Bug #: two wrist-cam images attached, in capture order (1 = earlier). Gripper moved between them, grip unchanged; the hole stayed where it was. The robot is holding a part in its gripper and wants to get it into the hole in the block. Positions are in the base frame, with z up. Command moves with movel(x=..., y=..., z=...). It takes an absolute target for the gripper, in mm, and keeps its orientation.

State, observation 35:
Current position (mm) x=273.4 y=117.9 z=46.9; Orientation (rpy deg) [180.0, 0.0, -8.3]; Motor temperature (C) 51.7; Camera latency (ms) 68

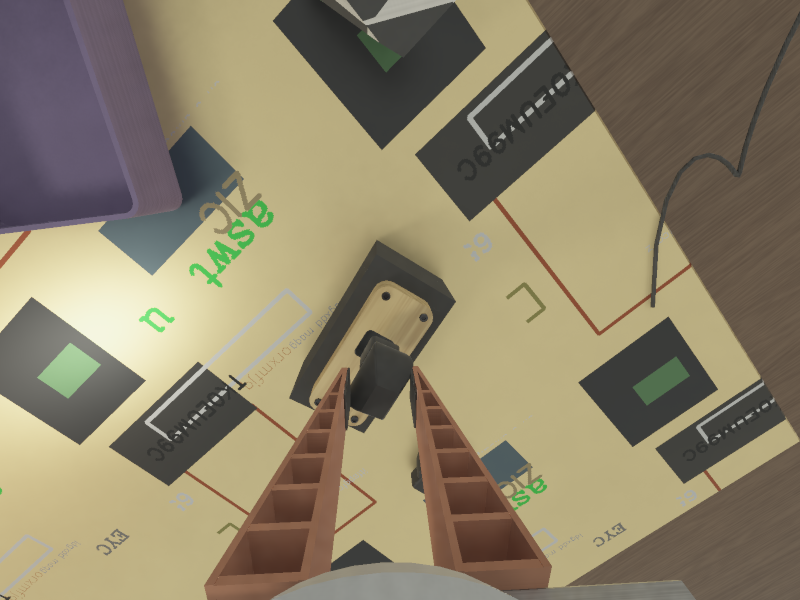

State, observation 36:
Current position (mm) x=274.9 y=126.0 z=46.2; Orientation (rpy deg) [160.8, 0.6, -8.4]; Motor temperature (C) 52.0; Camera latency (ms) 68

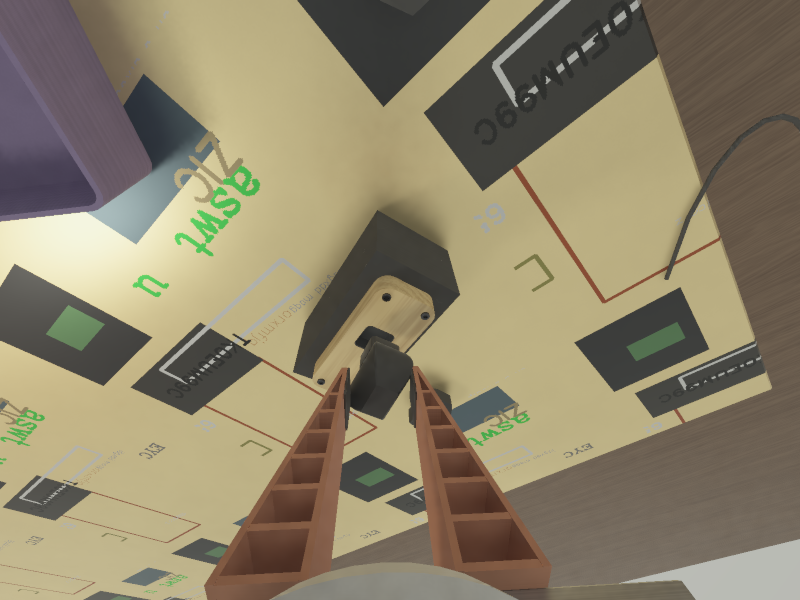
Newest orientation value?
[160.8, 0.6, -8.4]
